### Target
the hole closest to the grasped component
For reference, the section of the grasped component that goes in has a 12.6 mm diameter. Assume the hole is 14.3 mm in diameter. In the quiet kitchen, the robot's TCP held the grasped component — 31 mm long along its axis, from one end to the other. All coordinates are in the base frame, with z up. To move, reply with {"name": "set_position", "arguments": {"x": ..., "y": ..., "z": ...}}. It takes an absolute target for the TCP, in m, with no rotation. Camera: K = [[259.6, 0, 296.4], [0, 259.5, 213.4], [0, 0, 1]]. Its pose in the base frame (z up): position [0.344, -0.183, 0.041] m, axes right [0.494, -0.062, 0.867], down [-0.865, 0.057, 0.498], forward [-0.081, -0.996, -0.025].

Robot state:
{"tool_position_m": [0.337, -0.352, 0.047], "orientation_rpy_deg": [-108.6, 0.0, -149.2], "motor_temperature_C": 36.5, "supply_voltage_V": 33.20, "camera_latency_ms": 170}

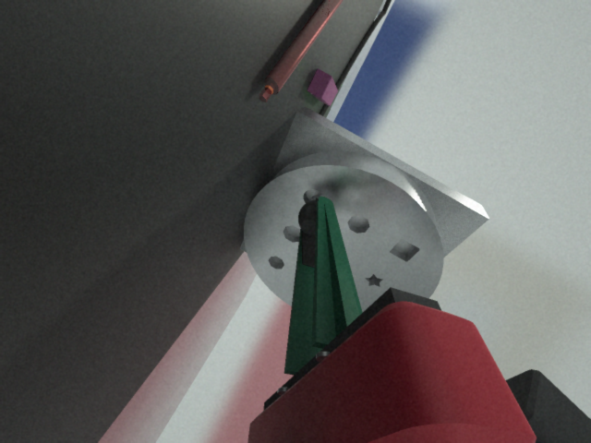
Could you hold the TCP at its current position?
{"name": "set_position", "arguments": {"x": 0.337, "y": -0.352, "z": 0.047}}
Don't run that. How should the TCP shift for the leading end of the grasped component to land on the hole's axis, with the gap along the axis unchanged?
{"name": "set_position", "arguments": {"x": 0.337, "y": -0.352, "z": 0.042}}
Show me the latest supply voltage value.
33.20 V
